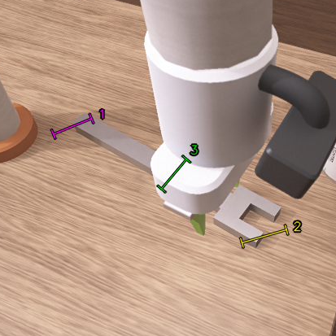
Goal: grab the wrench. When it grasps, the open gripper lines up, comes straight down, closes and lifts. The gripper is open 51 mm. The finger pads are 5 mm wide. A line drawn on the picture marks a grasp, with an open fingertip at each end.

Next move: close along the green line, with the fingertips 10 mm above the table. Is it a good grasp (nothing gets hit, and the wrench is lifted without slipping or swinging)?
Yes
